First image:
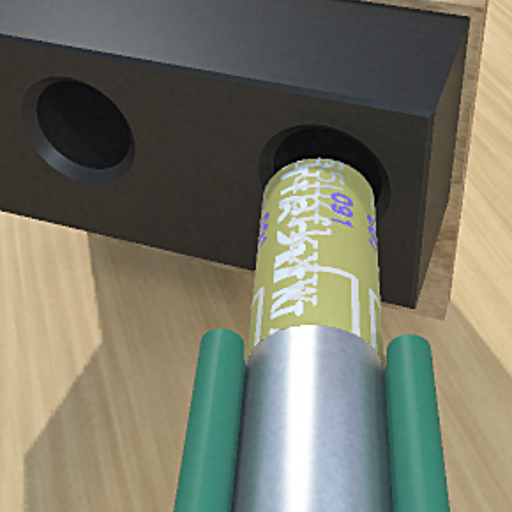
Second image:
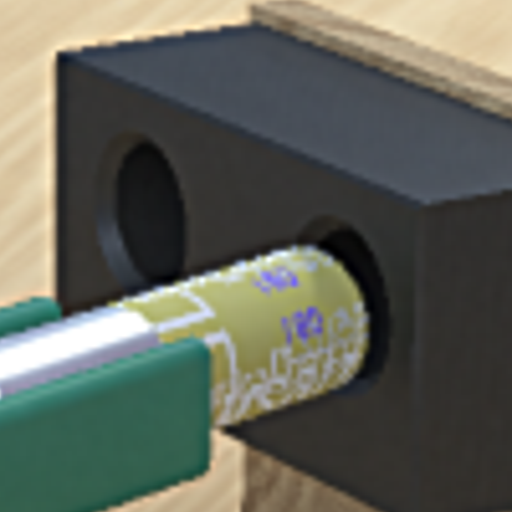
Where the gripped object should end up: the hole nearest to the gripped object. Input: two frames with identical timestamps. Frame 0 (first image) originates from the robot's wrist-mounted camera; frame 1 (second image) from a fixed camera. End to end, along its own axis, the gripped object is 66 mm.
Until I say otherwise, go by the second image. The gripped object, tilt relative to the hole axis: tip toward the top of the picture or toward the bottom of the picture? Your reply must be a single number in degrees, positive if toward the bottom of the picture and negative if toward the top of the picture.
-5
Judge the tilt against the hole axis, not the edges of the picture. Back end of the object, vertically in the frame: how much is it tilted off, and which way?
5°, down
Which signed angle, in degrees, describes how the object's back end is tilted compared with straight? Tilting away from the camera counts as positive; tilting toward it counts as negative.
-16°
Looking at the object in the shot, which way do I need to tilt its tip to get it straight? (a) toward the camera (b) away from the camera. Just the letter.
a
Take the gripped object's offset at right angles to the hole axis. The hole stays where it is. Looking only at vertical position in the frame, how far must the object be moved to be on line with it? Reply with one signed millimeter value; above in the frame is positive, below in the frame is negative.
+0.9 mm
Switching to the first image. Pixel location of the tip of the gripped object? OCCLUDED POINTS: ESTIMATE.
(318, 202)
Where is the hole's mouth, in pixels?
(323, 182)
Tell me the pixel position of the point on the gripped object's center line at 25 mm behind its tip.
(316, 312)
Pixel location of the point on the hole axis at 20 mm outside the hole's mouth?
(284, 260)
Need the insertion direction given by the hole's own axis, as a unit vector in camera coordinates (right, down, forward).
[0.32, -0.52, 0.79]
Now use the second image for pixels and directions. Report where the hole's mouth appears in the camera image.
(338, 306)
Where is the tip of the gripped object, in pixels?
(312, 318)
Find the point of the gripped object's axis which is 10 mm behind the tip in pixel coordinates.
(260, 335)
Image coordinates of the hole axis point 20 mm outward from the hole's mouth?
(204, 331)
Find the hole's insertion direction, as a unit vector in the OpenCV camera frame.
[0.82, -0.13, 0.56]
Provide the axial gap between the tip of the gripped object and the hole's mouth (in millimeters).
4.2
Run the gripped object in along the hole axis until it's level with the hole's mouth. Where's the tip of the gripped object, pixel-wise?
(340, 313)
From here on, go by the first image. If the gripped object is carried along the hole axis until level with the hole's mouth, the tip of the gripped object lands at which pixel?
(325, 187)
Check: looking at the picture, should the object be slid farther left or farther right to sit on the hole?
Farther left
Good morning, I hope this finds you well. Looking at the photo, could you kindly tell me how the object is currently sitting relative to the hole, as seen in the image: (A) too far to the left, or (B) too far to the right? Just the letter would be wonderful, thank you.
B
